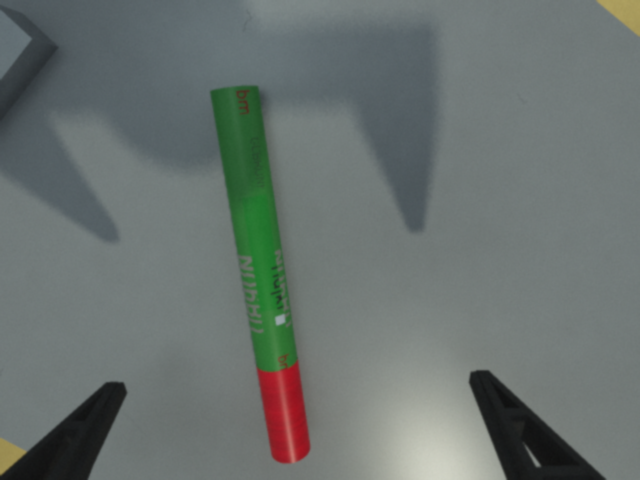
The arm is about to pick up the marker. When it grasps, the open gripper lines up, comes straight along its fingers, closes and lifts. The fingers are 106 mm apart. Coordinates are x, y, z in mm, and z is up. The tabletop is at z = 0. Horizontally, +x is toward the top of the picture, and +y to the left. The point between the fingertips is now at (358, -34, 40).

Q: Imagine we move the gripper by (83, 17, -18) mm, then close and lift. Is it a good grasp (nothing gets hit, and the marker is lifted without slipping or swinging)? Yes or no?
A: No

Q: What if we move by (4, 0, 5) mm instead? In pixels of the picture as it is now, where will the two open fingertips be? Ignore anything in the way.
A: (118, 383) and (475, 371)

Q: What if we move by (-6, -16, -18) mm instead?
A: (195, 372) and (497, 363)

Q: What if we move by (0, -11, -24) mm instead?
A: (185, 349) and (478, 340)

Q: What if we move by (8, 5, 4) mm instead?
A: (100, 369) and (458, 358)
